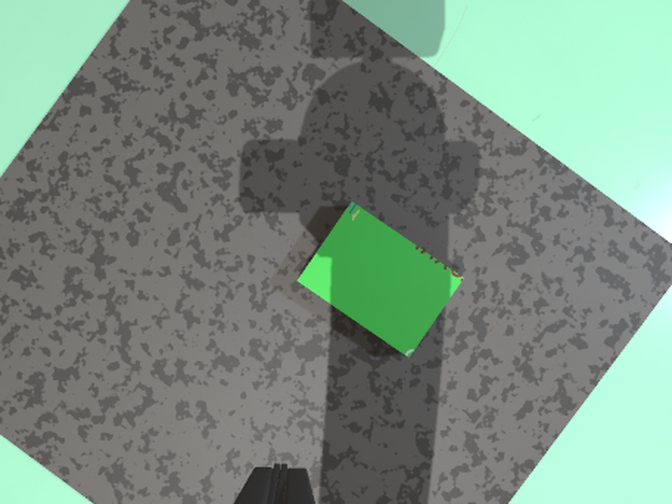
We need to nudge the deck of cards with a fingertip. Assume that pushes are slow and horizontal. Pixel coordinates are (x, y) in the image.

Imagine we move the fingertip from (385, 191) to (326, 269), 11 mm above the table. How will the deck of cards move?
It slides, and turns counterclockwise by about 50° (seen from above).
